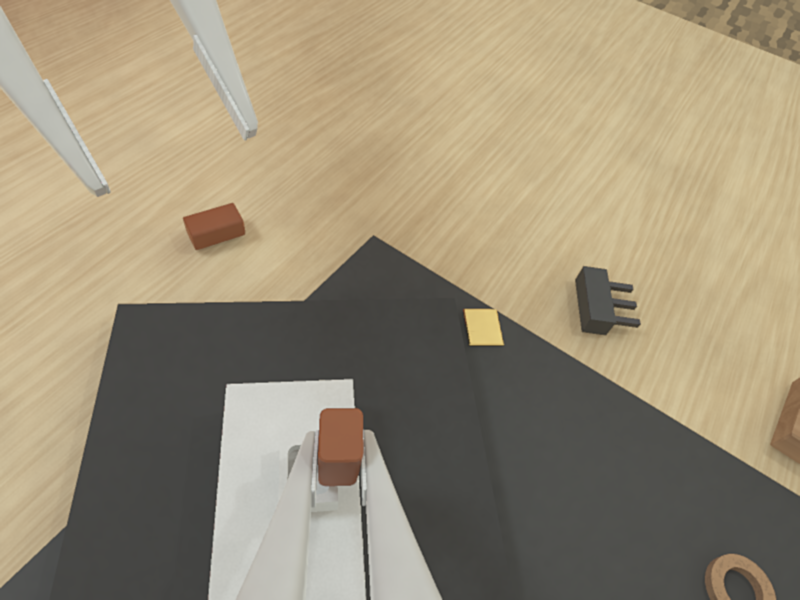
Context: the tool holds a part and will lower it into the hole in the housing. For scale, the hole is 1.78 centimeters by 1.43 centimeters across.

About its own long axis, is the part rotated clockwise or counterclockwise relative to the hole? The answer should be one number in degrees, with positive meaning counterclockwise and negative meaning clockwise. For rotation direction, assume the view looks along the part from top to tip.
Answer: -3
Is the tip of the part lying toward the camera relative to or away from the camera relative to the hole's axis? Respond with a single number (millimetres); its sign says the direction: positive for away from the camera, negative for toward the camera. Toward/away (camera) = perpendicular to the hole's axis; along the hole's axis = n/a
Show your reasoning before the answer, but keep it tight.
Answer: Tip at [337, 461], hole at [308, 468]
Gap along the axis ≈ 4.3 mm
Pushed straight in, it lands at [337, 465]
Its miss has a component of 2.3 px away from the camera
Scale that way ≈ 2.82 px/mm
Offset = 2.3 / 2.82 = 0.8 mm
Answer: +0.8
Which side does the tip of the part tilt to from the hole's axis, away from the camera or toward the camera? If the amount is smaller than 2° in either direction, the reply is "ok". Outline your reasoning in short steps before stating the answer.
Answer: Tip at [337, 461]
20 mm back along its center line: [340, 443]
If it were straight, that would be at [339, 439]
The difference has a component of 3.1 px toward the camera
At about 3.04 px/mm, that's 3.1 / 3.04 = 1.0 mm
Its top leans asin(1.0 / 20) = 3° that way, so its tip points away from the camera
Answer: Away
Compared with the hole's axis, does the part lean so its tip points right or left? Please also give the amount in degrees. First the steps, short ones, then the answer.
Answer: Tip at [337, 461]
20 mm back along its center line: [340, 443]
If it were straight, that would be at [339, 439]
The difference has a component of 0.6 px right
At about 3.18 px/mm, that's 0.6 / 3.18 = 0.2 mm
Its top leans asin(0.2 / 20) = 1° that way, so its tip points left
Answer: Left, 1°
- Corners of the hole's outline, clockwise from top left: [287, 445], [328, 443], [329, 493], [286, 496]
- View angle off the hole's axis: 19°
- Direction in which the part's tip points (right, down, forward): [-0.13, 0.54, 0.83]
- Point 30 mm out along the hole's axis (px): [306, 436]
